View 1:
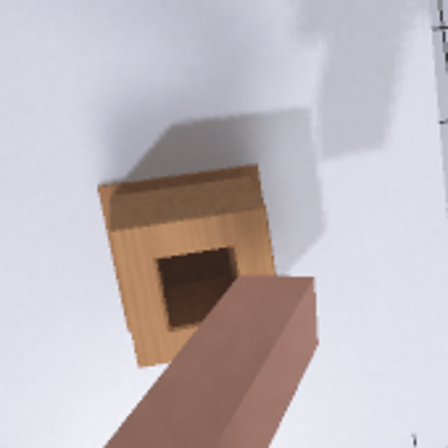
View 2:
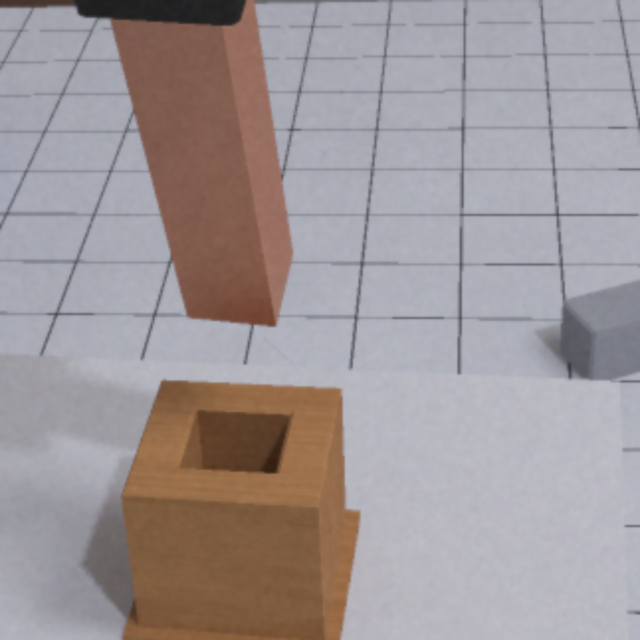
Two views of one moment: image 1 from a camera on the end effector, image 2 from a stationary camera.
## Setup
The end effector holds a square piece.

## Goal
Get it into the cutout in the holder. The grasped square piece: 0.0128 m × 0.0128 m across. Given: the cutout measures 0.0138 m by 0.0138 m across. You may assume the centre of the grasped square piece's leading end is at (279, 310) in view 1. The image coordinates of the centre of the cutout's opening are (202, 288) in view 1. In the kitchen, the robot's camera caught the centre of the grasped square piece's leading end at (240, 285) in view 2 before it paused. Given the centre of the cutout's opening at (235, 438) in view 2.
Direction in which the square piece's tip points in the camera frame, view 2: [0.14, 0.53, 0.83]
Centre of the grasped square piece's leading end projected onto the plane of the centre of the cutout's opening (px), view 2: (248, 390)
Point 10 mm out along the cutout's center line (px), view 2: (230, 380)
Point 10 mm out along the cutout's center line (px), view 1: (206, 306)
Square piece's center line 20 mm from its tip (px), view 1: (247, 361)
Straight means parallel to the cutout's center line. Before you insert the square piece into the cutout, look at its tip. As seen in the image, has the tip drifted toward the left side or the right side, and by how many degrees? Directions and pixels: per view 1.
The right side, 22 degrees
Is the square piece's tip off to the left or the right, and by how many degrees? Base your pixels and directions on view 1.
The right, 22°
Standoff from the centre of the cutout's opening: 18 mm
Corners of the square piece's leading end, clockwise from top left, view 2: (206, 245), (293, 253), (276, 327), (187, 318)
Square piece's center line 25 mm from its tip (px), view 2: (217, 172)
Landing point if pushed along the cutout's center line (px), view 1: (265, 277)
